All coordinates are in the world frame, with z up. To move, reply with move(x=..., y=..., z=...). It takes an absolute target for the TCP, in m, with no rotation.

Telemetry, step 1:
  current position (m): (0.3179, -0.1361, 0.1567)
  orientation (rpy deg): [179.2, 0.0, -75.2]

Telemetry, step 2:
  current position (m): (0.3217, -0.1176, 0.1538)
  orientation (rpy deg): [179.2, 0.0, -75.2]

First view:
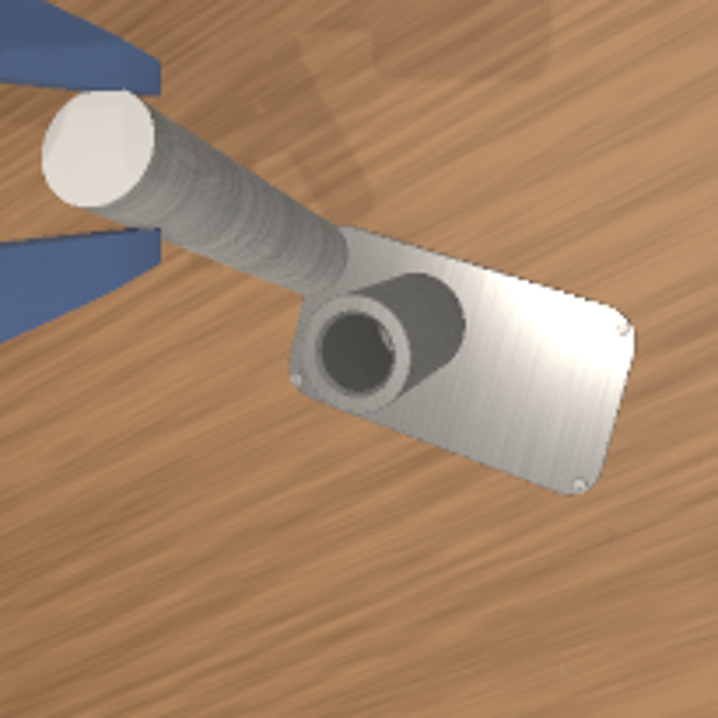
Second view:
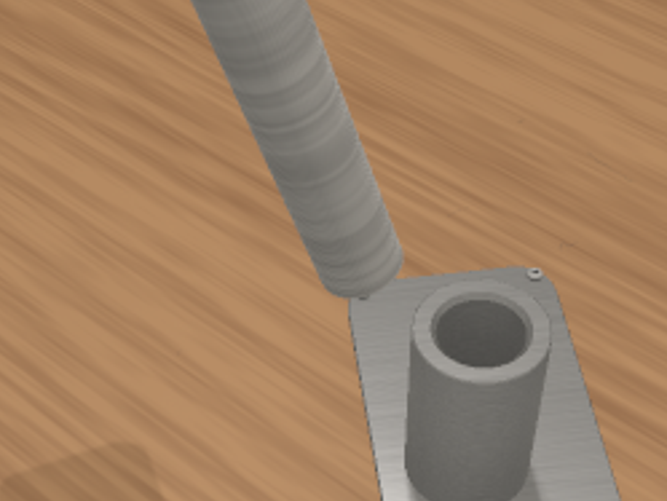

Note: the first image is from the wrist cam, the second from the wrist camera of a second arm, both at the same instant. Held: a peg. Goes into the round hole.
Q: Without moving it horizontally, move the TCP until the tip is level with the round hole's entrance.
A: move(x=0.3217, y=-0.1176, z=0.1200)
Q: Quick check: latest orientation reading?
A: [179.2, 0.0, -75.2]
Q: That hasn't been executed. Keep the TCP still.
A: move(x=0.3217, y=-0.1176, z=0.1538)
